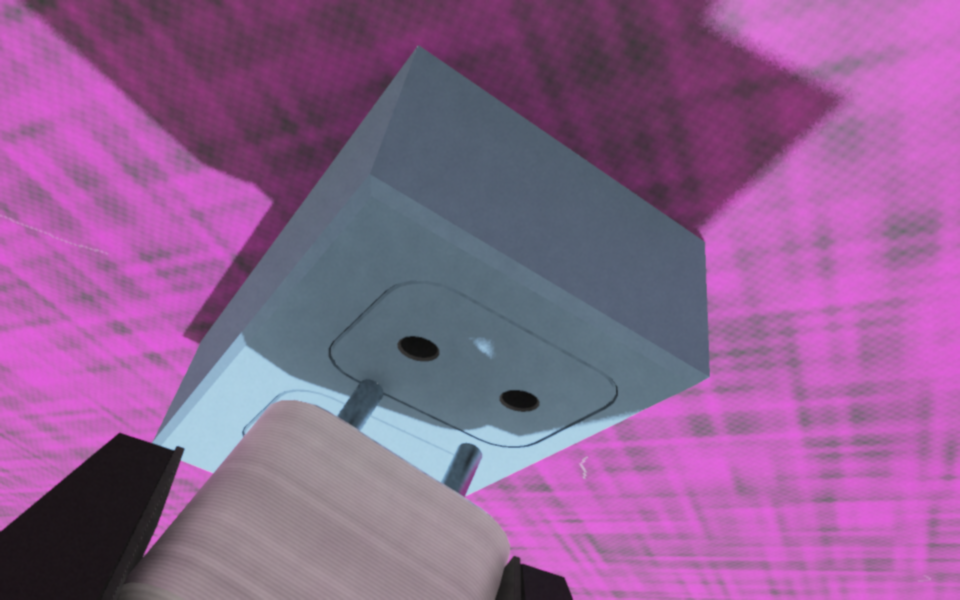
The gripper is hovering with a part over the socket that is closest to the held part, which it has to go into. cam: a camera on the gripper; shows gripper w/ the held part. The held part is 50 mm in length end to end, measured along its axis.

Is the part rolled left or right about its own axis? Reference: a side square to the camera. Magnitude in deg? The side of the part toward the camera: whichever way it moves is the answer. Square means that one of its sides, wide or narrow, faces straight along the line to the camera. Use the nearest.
right, 4°
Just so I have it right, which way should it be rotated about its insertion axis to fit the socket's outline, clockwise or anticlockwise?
Clockwise
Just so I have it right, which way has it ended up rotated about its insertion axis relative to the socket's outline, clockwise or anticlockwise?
Anticlockwise
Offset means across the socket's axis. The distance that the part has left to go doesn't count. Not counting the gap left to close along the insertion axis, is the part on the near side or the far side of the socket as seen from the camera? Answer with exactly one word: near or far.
far
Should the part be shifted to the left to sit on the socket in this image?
No
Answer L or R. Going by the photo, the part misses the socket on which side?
L
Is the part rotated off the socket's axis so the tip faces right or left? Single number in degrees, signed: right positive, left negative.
12
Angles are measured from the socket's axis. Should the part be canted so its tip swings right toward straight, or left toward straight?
Left
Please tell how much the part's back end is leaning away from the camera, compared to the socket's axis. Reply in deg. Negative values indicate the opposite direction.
-16
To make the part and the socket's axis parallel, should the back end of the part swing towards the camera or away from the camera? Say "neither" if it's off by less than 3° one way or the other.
away
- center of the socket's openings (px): (470, 375)
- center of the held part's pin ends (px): (421, 419)
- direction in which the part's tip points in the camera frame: [0.31, -0.53, 0.79]
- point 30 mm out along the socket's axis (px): (431, 568)
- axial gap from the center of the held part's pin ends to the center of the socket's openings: 3.2 mm
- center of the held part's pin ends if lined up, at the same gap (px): (466, 393)
